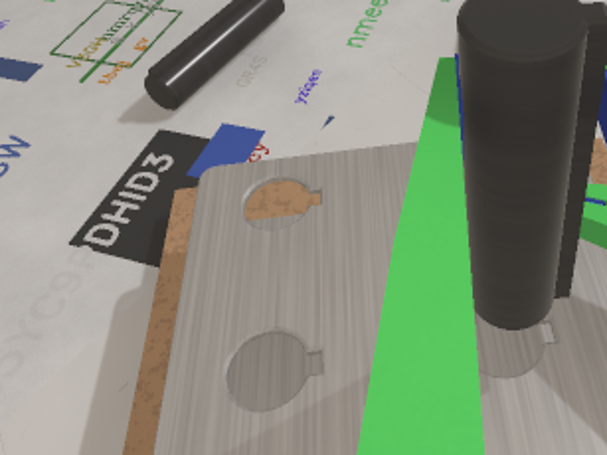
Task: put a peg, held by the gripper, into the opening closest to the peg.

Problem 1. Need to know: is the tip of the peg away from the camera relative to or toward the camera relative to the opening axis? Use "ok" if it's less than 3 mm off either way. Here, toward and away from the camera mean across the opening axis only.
ok
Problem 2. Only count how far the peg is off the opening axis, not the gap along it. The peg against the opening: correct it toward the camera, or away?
away
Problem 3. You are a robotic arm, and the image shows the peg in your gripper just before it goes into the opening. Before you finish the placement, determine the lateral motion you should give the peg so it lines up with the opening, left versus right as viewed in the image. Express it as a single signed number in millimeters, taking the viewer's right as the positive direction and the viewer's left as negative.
-1.9 mm
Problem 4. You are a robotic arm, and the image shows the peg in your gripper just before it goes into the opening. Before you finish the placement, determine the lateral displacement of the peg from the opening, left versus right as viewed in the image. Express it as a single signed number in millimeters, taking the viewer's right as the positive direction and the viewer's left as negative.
+1.9 mm
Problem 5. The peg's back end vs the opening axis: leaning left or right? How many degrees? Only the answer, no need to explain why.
0°
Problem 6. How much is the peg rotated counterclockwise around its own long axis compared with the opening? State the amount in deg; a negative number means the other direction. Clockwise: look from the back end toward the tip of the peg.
-6
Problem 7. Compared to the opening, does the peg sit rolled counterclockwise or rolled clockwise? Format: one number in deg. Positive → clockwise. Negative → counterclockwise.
6
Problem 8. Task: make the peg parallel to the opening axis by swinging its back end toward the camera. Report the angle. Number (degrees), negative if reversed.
-2
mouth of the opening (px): (501, 335)
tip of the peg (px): (510, 292)
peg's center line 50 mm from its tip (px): (515, 175)
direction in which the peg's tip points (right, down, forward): [0.07, 0.72, 0.69]
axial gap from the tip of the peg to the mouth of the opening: 26.3 mm
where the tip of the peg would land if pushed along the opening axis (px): (508, 340)
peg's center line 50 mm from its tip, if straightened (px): (517, 168)
